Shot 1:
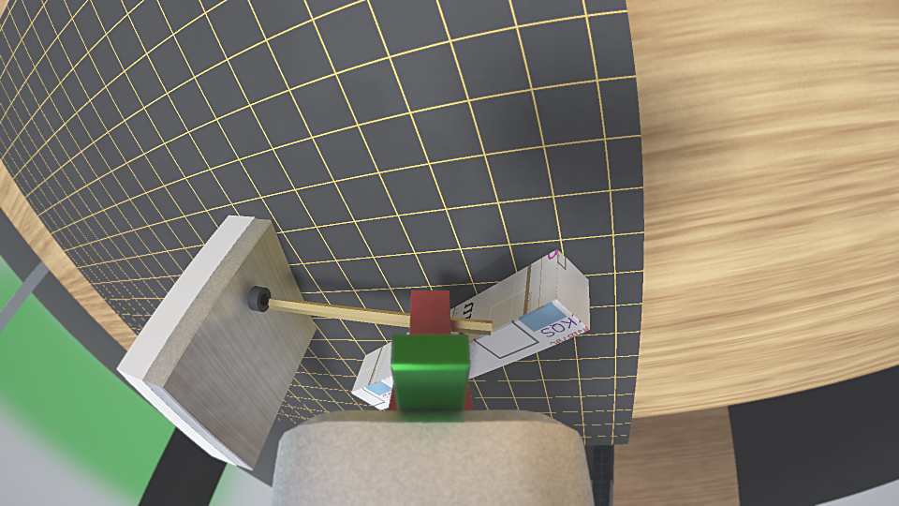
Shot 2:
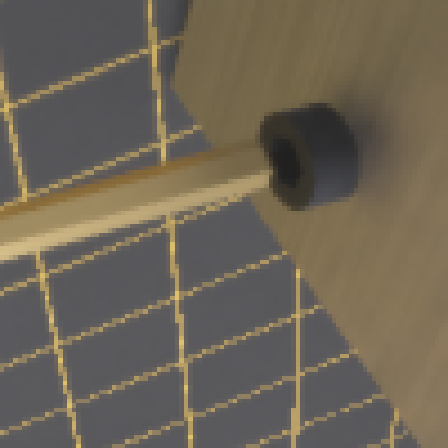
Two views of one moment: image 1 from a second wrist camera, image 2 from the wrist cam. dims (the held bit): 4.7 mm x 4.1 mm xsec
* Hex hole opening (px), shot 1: (264,299)
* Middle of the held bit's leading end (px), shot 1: (271,303)
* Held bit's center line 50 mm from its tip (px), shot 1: (394,318)
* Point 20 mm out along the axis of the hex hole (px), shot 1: (309,307)
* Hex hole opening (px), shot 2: (285,161)
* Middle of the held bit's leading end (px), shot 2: (260,162)
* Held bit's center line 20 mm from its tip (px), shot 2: (60,217)
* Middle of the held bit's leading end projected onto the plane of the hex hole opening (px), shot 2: (288,155)
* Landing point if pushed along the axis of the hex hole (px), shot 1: (265,301)
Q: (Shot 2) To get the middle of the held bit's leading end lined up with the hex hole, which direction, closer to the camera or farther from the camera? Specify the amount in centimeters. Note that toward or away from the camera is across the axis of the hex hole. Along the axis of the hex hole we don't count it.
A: Farther, 0.1 cm
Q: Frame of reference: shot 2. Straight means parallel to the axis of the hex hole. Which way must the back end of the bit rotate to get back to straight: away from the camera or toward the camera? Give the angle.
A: Toward the camera, 2°
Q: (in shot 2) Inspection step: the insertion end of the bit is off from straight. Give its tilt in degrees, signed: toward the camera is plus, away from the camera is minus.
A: 2°
